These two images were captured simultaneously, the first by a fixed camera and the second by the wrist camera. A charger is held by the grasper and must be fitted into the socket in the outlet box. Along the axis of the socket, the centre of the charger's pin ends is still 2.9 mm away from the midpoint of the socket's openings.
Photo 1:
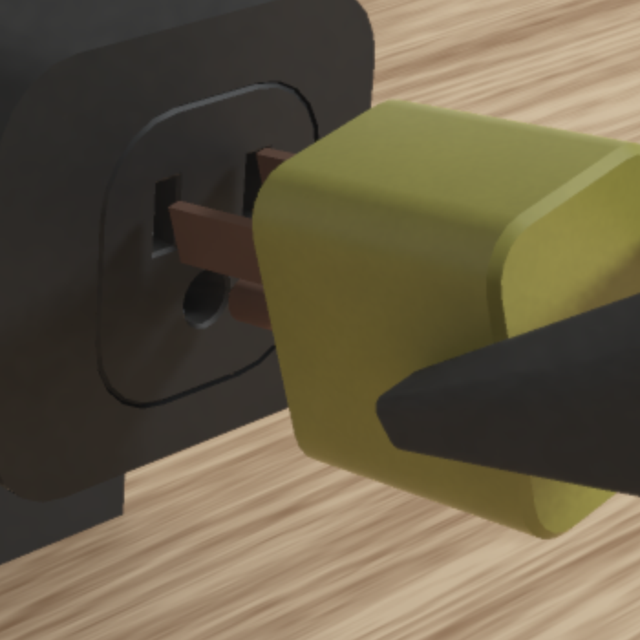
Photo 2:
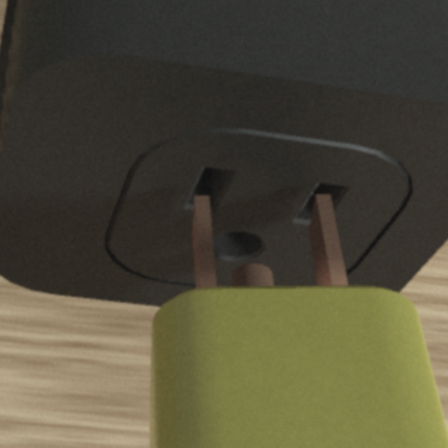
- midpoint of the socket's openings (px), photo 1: (209, 246)
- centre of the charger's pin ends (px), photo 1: (230, 248)
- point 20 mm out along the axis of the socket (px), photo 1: (352, 310)
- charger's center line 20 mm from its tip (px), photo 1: (378, 287)
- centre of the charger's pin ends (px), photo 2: (255, 240)
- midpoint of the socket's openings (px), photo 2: (251, 221)
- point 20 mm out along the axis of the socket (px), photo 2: (261, 392)
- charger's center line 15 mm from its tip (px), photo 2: (270, 360)
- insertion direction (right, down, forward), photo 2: [0.02, -0.79, 0.61]
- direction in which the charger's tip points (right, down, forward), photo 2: [-0.01, -0.71, 0.71]
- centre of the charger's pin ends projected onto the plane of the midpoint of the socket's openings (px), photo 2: (254, 218)
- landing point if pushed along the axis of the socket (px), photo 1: (210, 239)
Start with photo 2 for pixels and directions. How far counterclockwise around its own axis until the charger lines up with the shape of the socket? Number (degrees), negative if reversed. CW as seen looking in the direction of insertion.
-12
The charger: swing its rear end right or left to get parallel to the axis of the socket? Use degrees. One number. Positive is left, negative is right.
3
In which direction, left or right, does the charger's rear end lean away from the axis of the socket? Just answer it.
right
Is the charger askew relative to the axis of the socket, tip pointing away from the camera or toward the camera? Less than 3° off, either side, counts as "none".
away
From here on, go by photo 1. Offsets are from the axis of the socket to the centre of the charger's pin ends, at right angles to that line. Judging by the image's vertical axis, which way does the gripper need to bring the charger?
Down
